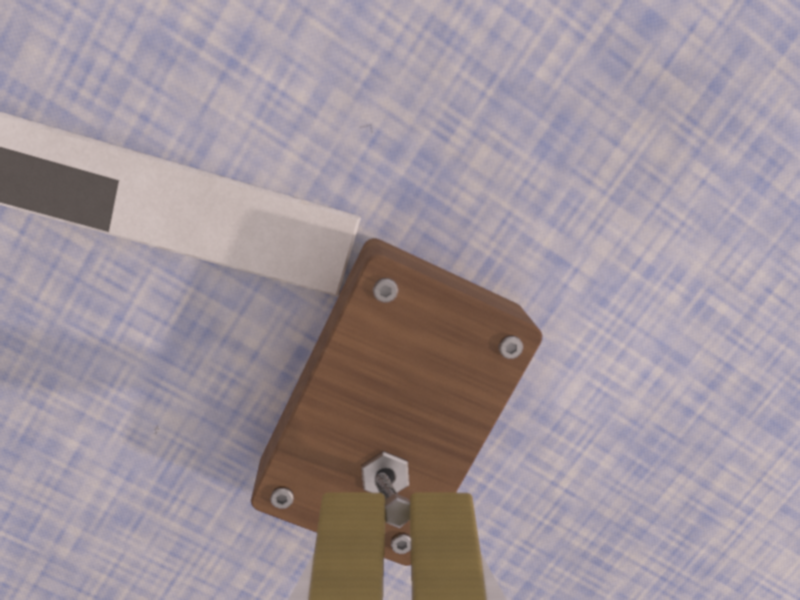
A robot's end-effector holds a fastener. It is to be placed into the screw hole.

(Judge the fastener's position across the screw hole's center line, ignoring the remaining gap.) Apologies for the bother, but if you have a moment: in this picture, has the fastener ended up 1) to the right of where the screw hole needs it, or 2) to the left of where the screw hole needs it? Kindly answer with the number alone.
2

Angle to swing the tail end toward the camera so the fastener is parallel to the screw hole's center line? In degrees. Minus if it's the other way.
-12

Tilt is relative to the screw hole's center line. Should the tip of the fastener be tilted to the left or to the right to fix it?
The tip should be tilted to the right.

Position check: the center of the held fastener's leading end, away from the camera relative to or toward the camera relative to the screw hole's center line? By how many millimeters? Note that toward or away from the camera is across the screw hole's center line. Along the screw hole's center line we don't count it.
Away, 0.3 mm

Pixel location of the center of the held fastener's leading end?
(381, 480)

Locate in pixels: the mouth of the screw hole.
(385, 477)

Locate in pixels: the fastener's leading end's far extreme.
(382, 487)

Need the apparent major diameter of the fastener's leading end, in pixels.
15 px

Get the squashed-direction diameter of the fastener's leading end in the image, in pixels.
14 px

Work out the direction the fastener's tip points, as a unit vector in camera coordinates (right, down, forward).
[-0.19, -0.07, 0.98]

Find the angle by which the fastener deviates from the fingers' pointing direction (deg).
22°

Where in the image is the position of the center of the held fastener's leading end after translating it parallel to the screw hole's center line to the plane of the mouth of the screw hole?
(381, 479)

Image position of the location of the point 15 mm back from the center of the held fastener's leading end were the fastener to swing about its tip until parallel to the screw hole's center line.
(385, 524)
